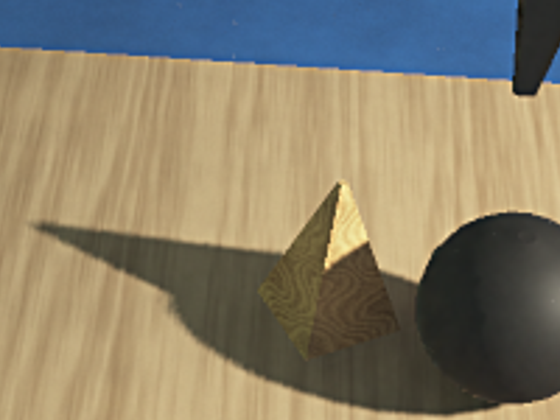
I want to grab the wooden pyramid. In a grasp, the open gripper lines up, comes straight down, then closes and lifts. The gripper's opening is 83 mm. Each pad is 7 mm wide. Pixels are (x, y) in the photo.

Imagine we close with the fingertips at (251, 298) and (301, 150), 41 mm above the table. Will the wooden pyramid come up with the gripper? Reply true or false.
false
